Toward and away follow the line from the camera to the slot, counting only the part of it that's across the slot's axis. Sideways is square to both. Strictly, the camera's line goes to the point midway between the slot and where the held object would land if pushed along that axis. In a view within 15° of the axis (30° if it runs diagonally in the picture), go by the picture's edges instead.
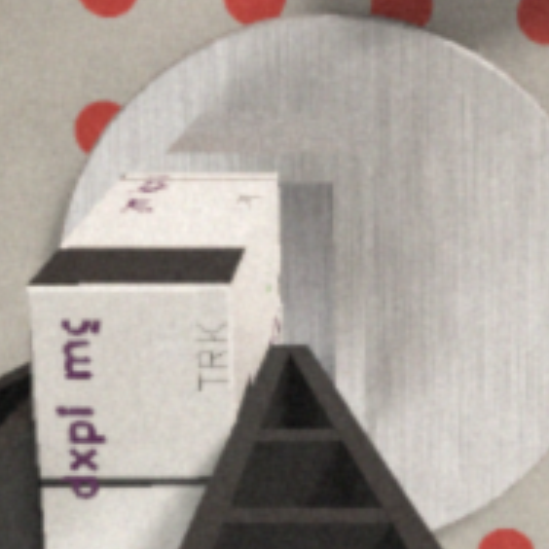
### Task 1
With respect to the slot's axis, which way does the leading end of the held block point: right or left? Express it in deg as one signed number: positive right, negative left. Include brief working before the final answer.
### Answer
Leading end at [207, 347]
30 mm back along its center line: [159, 465]
If it were straight, that would be at [153, 464]
The difference has a component of 5.7 px right
At about 11.89 px/mm, that's 5.7 / 11.89 = 0.5 mm
Its rear end leans asin(0.5 / 30) = 1° that way, so its leading end points left
Answer: -1

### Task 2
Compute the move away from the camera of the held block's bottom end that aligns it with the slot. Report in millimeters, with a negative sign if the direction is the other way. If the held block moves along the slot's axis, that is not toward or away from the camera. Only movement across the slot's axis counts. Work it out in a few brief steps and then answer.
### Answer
Leading end at [207, 347], slot at [268, 336]
Gap along the axis ≈ 23.0 mm
Pushed straight in, it lands at [237, 284]
Its miss has a component of 37.8 px toward the camera
Scale that way ≈ 7.96 px/mm
Offset = 37.8 / 7.96 = 4.7 mm
Answer: 4.7
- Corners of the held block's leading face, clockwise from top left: [124, 173], [278, 172], [286, 512], [141, 513]
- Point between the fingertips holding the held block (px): [186, 385]
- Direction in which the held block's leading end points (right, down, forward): [-0.02, -0.21, 0.98]
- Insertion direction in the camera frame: [0.00, -0.21, 0.98]
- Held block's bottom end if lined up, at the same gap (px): [243, 406]
